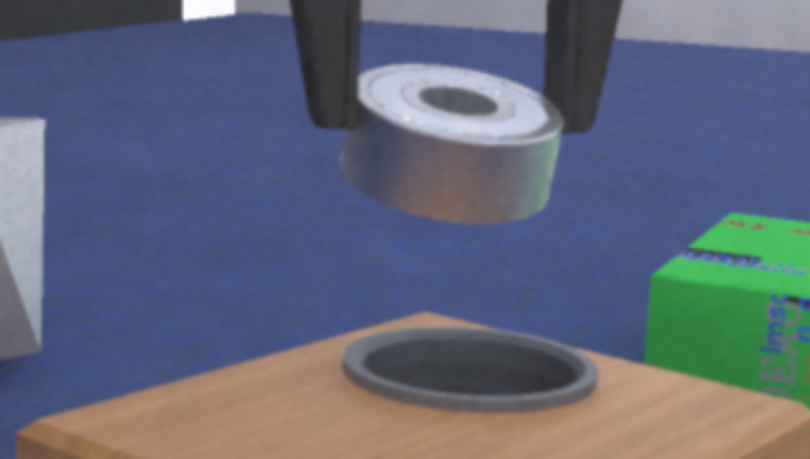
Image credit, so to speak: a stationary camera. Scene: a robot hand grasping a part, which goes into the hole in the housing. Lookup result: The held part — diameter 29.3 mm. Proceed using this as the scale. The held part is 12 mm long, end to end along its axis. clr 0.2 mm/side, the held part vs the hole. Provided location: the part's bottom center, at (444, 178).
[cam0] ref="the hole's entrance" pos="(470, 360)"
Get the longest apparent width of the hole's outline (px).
215 px
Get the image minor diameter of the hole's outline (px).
60 px
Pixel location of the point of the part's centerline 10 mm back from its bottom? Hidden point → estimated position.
(456, 111)
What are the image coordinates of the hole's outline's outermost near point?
(470, 392)
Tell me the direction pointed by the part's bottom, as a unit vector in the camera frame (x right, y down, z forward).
[-0.16, 0.91, 0.37]
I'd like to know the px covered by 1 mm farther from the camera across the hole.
2.0
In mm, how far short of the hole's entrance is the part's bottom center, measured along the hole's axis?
23.9 mm
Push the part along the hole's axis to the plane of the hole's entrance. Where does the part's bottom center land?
(434, 344)
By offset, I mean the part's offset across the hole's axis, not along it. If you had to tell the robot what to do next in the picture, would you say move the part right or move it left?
I'd say move it right.
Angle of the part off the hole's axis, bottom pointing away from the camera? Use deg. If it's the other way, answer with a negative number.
13
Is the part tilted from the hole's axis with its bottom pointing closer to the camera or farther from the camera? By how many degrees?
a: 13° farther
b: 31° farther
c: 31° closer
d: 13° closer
a
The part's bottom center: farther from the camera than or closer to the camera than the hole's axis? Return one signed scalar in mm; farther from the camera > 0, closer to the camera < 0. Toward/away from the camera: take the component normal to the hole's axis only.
6.7
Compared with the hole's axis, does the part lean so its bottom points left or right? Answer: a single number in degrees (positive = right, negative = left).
-6
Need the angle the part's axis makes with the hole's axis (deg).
14°
